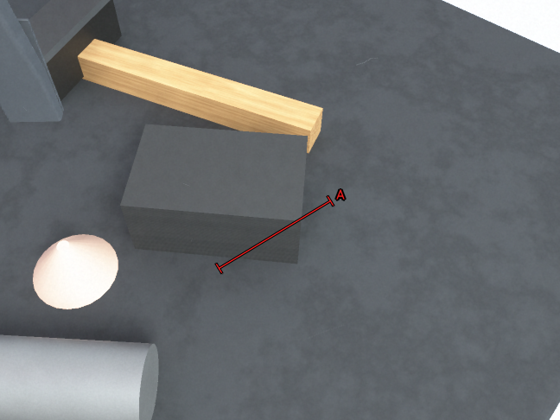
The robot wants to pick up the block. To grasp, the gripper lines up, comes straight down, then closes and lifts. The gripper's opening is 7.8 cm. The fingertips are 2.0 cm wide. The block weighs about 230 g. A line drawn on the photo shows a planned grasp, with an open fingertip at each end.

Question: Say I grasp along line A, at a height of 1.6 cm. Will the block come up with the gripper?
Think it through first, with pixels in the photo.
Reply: Open fingertips: (218, 268) and (330, 200)
Way in: clear.
The fingers overlap it by 2.8 cm from their tips.
They meet a corner or a slope.
That's too steep for friction to hold.
Answer: No
